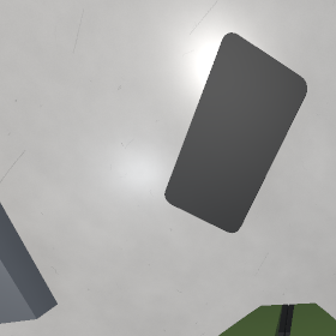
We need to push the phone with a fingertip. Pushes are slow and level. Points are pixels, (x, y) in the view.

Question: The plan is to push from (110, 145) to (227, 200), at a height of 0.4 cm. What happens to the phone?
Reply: It slides, and turns counterclockwise by about 35° (seen from above).
